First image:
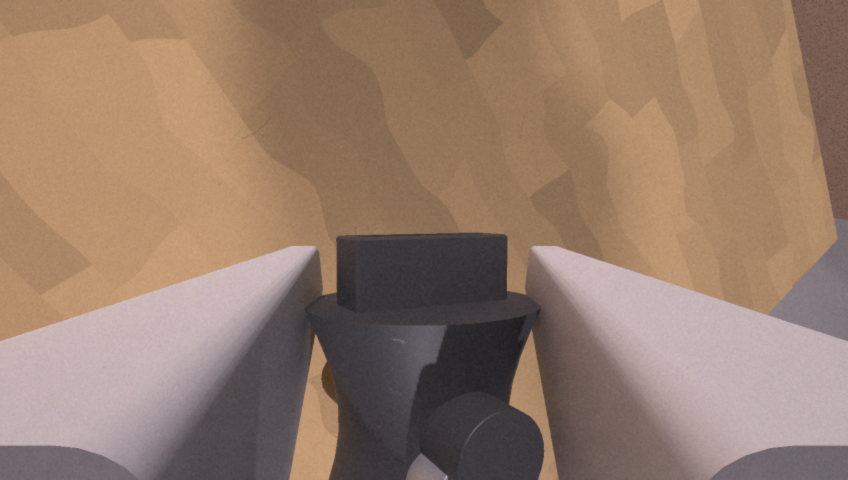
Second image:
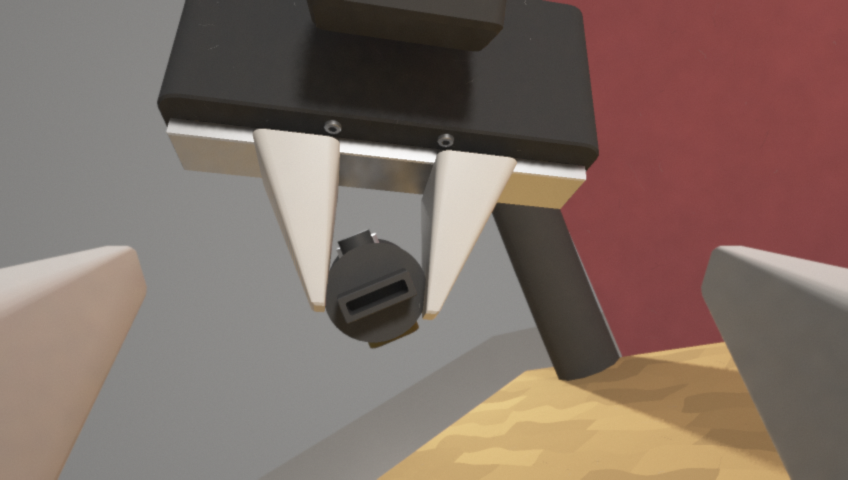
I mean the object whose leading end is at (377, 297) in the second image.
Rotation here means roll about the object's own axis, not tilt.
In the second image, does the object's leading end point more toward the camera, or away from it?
Toward
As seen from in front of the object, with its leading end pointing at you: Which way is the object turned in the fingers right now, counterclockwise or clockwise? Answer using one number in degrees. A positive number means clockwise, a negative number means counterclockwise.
-27
